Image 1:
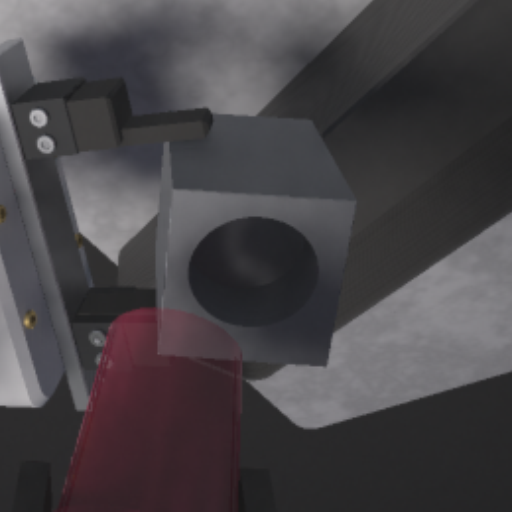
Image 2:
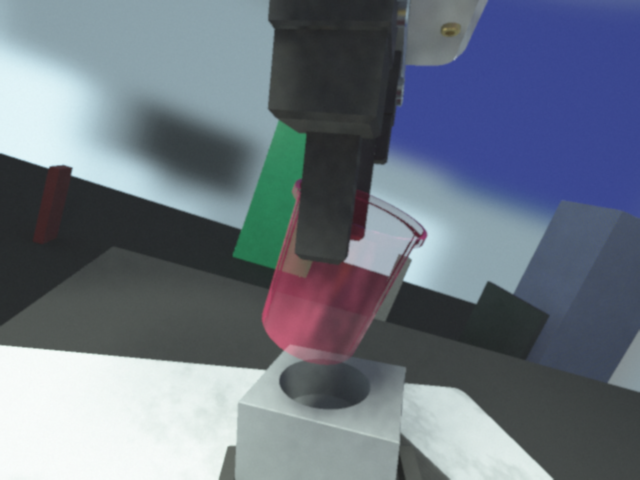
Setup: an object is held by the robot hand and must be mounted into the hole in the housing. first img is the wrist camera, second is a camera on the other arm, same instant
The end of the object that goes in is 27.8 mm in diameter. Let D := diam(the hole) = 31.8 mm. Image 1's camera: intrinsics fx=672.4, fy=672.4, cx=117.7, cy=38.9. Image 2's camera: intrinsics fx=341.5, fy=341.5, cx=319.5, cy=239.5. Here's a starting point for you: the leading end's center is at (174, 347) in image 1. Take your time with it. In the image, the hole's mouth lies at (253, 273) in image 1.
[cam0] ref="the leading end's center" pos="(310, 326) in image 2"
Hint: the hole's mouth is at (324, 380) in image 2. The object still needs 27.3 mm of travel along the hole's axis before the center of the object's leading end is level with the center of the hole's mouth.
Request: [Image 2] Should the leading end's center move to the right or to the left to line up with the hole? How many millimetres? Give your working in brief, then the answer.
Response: Leading end at (310, 326), hole at (324, 380)
Gap along the axis ≈ 27.3 mm
Pushed straight in, it lands at (304, 416)
Its miss has a component of 17.7 px to the left
Scale that way ≈ 3.12 px/mm
Offset = 17.7 / 3.12 = 5.7 mm
Answer: Right, 5.7 mm
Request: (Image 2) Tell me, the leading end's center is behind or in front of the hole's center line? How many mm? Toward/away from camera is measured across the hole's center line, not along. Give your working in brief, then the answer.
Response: Image 2: leading end at (310, 326), hole at (324, 380)
Image 1: leading end at (174, 347), hole at (253, 273)
Let g be the gap along the axis, d the offset away from image 2's camera, and s the offset to the right in image 2
s ≈ -5.7 mm
In image 2 it looks 13.7 mm out along the axis: 0.87 g + 0.5 d + 0.01 s = 13.7
In image 1 it looks -19.3 mm across the axis (right is positive): 1.0 d - 0.06 s = -19.3
Solving: g = 27.1 mm, d = -19.6 mm
Answer: In front, 19.6 mm
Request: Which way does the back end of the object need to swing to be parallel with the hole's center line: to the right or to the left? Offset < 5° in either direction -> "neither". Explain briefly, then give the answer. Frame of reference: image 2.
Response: Leading end at (310, 326)
30 mm back along its center line: (350, 233)
If it were straight, that would be at (317, 220)
The difference has a component of 32.8 px to the right
At about 3.86 px/mm, that's 32.8 / 3.86 = 8.5 mm
Its back end leans asin(8.5 / 30) = 16° that way, so its leading end points to the left
Answer: Left
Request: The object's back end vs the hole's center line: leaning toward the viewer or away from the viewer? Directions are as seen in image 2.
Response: Toward
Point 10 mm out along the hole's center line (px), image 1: (259, 300)
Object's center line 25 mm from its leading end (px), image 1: (153, 480)
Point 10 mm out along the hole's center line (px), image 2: (326, 353)
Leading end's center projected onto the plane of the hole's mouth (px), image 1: (169, 265)
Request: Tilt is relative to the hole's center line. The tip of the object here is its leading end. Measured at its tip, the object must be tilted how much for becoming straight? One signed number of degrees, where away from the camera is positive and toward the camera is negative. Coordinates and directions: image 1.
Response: +17°
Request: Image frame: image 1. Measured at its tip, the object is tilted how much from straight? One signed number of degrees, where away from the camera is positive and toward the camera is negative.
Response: -17°
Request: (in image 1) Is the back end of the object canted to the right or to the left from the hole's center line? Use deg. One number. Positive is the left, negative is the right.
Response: 13
